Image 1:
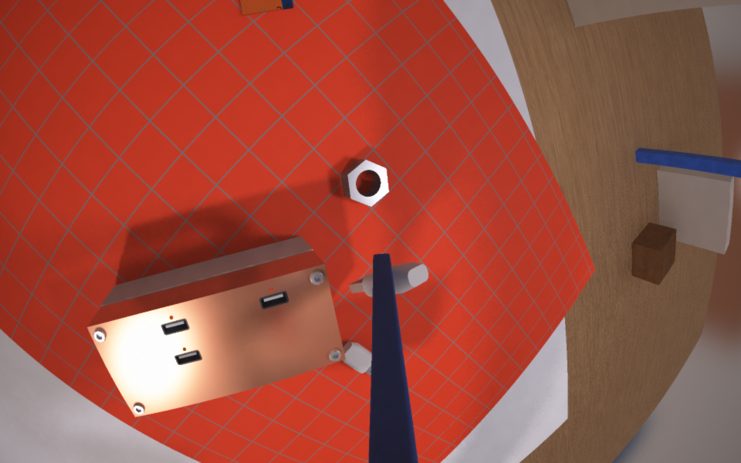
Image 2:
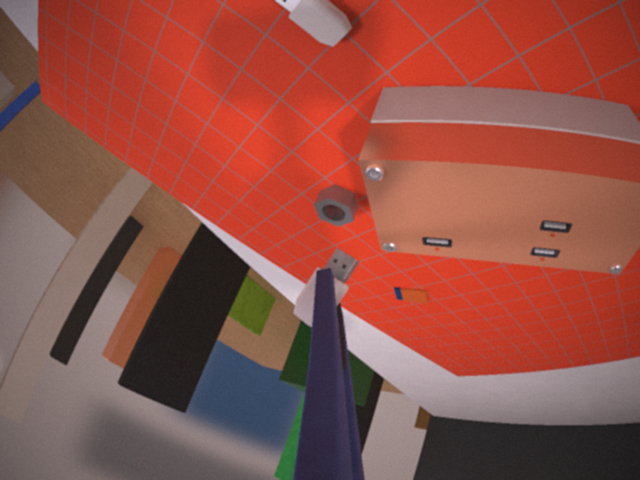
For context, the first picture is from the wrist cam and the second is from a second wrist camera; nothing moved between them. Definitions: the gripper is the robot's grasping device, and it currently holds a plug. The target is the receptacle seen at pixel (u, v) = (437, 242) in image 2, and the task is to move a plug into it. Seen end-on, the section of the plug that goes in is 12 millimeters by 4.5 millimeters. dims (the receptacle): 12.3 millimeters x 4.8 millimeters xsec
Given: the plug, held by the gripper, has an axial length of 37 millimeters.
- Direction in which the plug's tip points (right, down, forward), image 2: [0.55, -0.83, 0.03]

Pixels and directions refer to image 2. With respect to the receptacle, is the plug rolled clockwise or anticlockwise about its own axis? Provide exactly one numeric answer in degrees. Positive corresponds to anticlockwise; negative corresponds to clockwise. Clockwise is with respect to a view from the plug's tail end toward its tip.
-1

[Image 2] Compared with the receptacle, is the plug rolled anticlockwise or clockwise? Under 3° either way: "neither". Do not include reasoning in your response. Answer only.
neither
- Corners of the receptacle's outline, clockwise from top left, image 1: [260, 299], [285, 292], [287, 301], [263, 308]
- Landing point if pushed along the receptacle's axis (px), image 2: [354, 235]
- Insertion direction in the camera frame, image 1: [-0.39, -0.21, 0.90]
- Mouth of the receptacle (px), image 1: [274, 300]
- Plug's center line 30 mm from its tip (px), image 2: [312, 308]

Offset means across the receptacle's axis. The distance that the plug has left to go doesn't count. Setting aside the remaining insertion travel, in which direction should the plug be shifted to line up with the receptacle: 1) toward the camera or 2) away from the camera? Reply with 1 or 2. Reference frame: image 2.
1

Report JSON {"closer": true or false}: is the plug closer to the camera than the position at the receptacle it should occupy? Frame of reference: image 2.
{"closer": false}

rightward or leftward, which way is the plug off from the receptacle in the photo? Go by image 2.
leftward
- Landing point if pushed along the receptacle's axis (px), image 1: [350, 276]
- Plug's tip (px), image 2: [348, 254]

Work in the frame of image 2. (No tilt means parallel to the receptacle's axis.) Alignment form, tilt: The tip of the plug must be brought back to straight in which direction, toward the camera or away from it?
The tip must be brought back 25° away from the camera.

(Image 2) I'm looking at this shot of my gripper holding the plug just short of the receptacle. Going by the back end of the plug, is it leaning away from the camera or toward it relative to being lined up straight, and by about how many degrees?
Away from the camera, 25°
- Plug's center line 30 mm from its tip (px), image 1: [406, 277]
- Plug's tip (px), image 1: [359, 284]
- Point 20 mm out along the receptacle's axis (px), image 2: [431, 280]
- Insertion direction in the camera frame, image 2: [0.31, -0.81, 0.51]
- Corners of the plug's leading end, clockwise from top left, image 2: [336, 247], [356, 259], [359, 262], [340, 250]

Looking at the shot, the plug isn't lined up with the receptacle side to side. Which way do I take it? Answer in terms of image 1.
Left
